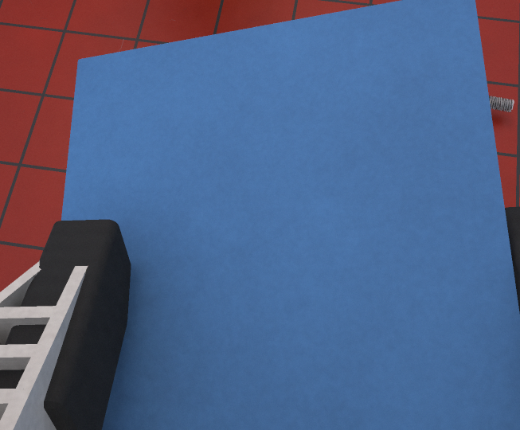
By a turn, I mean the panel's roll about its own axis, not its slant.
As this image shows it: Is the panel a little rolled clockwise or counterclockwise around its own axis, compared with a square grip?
Counterclockwise
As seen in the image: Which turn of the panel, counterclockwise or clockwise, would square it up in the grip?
Clockwise
